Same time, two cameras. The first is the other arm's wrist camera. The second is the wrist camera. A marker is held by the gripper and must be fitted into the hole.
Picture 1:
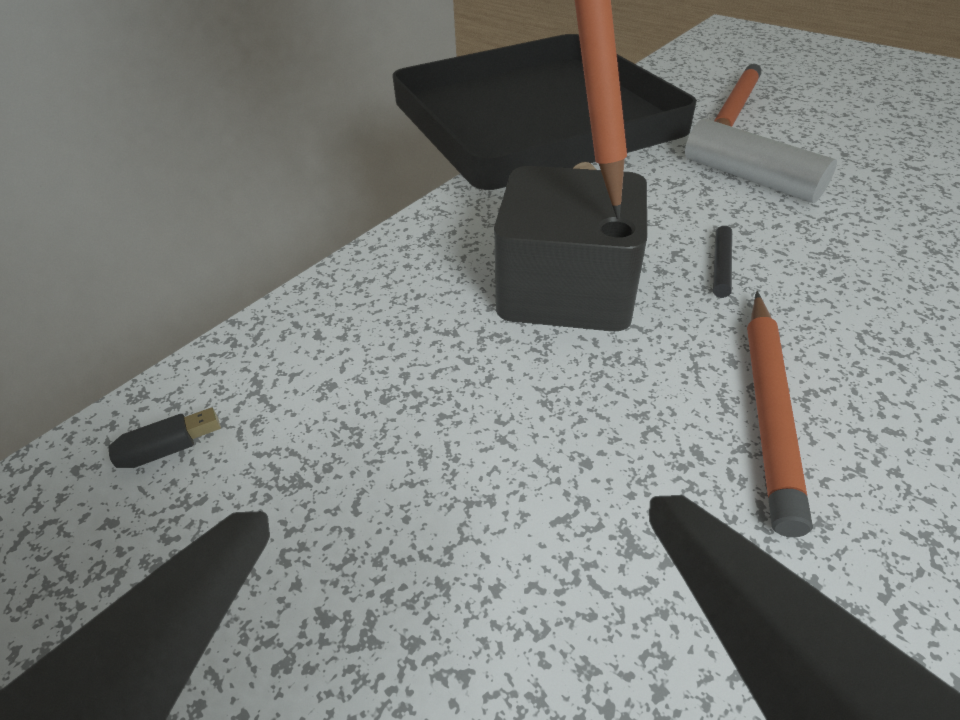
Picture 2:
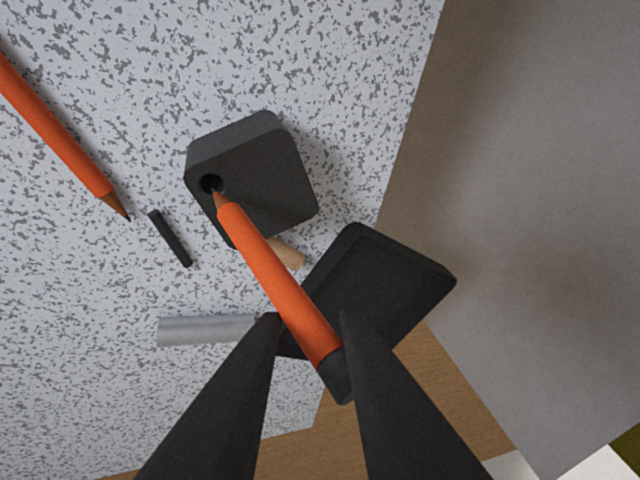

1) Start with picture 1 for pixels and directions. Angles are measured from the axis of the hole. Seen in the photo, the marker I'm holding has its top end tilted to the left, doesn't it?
Yes
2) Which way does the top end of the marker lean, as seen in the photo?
Left
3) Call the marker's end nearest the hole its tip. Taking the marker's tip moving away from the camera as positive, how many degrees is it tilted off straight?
-12°
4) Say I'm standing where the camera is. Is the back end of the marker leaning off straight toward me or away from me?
Away
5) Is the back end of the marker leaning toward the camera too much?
No
